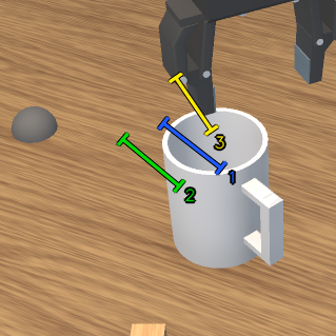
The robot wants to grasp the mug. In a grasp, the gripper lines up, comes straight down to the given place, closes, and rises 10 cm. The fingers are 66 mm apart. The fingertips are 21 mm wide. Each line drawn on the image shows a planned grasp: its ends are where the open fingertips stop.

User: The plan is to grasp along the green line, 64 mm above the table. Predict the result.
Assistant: A finger hits the mug on the way in.
